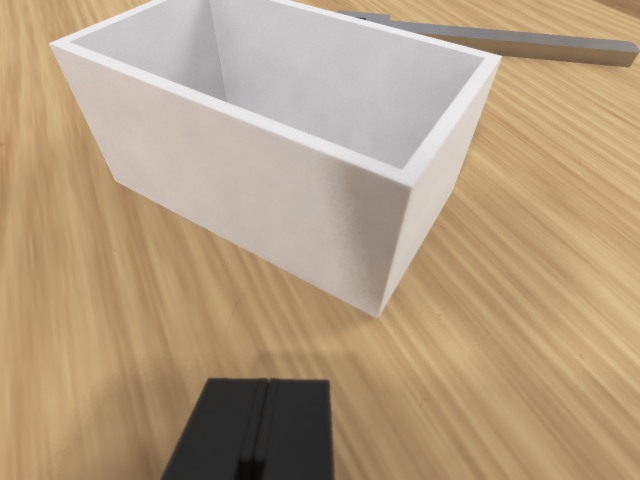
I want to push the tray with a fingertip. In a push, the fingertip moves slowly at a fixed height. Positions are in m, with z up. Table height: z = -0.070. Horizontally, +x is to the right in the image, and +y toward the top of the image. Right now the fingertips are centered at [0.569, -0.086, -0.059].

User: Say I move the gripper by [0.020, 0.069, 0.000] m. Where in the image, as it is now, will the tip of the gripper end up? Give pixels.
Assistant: [342, 208]

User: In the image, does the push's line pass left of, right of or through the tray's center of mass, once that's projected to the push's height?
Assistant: Right of it

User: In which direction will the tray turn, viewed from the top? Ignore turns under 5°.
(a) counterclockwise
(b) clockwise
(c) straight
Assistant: a

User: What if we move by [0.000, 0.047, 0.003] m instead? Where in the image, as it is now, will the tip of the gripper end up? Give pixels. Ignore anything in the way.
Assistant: [281, 253]
